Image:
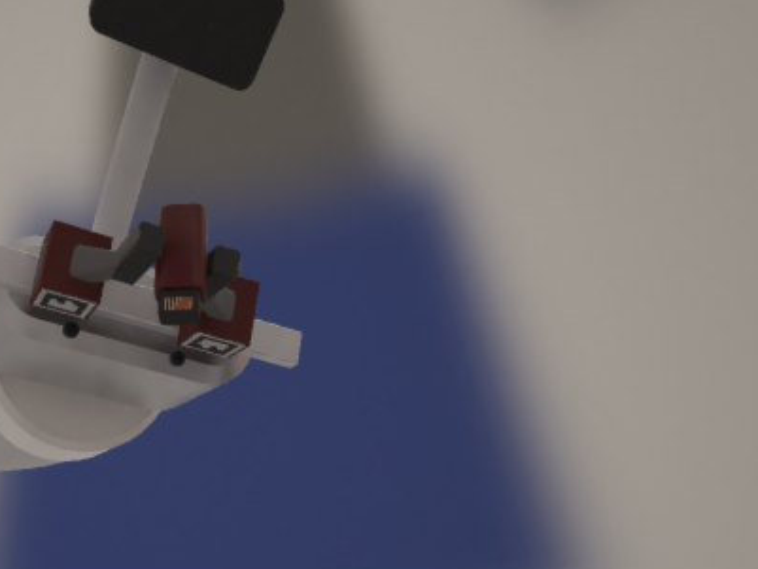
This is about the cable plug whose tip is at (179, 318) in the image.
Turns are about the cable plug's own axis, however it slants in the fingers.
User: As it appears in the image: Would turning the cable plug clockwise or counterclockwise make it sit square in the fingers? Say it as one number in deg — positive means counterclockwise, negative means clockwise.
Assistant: -28.0
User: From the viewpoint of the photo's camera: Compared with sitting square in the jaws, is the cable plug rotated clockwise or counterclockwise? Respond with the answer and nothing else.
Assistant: Counterclockwise
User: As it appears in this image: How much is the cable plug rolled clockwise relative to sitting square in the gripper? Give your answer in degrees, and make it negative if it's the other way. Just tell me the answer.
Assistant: -28.0
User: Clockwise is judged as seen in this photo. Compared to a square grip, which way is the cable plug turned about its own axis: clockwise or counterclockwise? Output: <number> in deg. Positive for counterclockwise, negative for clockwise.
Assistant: +28.0
